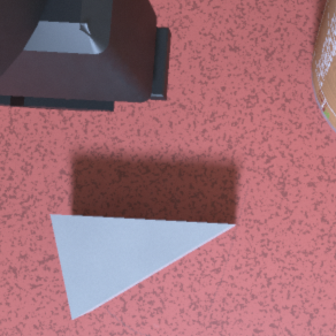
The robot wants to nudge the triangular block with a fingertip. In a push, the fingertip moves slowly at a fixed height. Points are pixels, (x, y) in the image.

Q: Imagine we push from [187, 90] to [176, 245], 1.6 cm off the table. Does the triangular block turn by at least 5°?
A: Yes.
